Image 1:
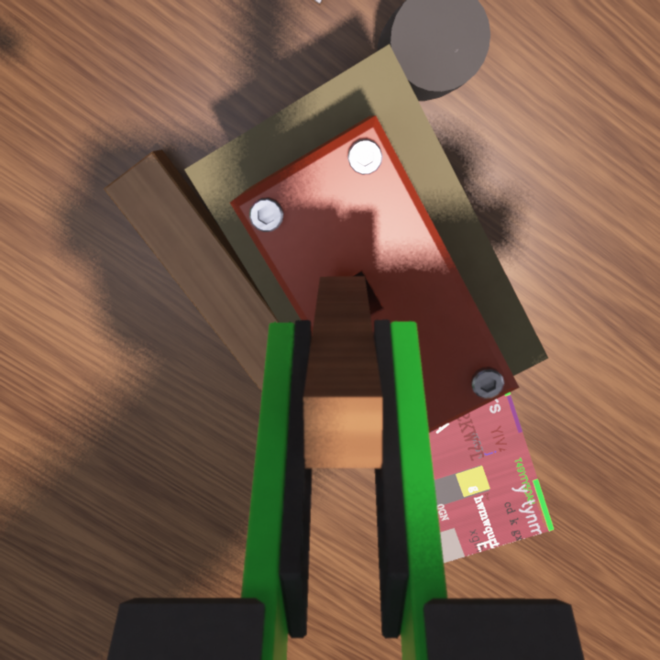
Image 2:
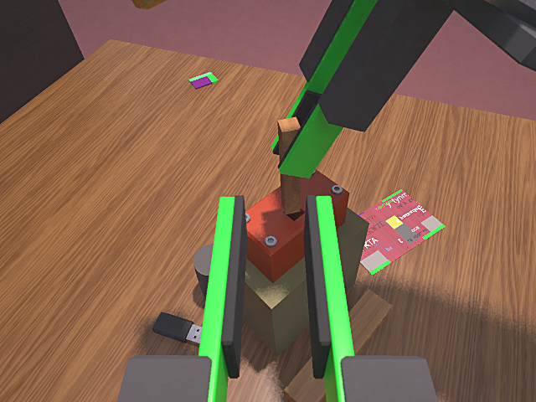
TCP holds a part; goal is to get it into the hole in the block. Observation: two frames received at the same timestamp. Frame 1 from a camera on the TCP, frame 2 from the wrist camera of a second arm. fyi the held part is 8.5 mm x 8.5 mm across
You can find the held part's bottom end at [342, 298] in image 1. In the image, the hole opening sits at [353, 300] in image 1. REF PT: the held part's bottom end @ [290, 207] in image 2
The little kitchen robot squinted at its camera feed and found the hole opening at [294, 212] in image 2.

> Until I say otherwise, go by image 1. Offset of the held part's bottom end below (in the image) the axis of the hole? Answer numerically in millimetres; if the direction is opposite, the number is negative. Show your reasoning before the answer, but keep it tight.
Tip at [342, 298], hole at [353, 300]
Gap along the axis ≈ 7.9 mm
Pushed straight in, it lands at [342, 288]
Its miss has a component of 12.2 px up in the image
Scale that way ≈ 4.79 px/mm
Offset = 12.2 / 4.79 = 2.5 mm
Answer: -2.5
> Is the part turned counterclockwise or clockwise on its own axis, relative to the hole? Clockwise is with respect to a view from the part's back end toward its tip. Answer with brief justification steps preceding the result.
Across its tip, its midline runs from [320, 298] to [364, 298]
Matched to the hole, that would run from [323, 308] to [361, 287]
So it's rolled about 29° clockwise
Answer: Clockwise
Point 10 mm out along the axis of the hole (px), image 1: [354, 314]
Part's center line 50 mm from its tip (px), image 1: [342, 403]
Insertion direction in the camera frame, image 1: [0.02, -0.30, 0.95]
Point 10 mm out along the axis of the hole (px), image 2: [294, 200]
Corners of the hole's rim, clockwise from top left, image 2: [283, 211], [294, 203], [305, 212], [294, 220]
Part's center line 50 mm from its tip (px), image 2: [289, 138]
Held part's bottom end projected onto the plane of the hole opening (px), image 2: [290, 215]
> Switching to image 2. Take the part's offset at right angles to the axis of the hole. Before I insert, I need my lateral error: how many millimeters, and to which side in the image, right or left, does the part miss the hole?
1.9 mm, left
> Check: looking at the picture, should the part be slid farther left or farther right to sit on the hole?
Farther right
